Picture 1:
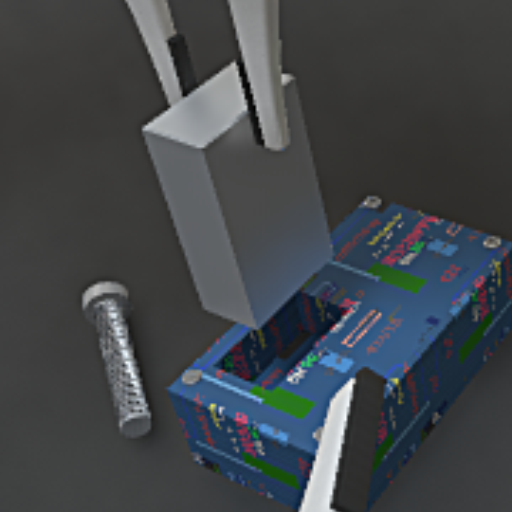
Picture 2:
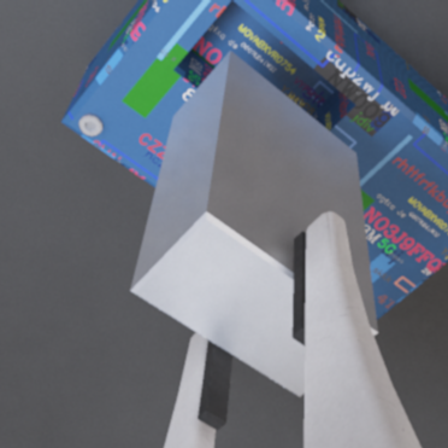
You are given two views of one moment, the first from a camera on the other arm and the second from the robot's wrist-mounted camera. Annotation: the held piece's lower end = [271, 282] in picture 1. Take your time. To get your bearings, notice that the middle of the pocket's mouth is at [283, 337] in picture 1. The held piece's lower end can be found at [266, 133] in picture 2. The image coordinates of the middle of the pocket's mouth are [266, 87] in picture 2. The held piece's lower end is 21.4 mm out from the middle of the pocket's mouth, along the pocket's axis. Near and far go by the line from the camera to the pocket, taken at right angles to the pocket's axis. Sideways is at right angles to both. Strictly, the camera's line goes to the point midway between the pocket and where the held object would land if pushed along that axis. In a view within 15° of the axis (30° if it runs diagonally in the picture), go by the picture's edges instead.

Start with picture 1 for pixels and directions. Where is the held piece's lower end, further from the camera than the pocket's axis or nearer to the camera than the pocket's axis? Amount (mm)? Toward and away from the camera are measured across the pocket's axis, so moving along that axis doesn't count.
further, 0.7 mm
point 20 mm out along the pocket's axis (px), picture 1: [269, 288]
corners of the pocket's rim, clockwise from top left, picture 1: [212, 366], [293, 288], [349, 309], [271, 391]
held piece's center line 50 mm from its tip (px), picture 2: [259, 270]
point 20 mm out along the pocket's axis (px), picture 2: [263, 127]
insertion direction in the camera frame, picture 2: [-0.02, -0.61, 0.79]
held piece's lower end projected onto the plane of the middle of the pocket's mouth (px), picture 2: [269, 90]
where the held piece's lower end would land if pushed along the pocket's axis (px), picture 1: [285, 335]

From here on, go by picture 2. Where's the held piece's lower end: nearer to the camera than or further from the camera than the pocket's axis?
further

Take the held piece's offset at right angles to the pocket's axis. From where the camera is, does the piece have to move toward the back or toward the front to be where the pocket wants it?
front
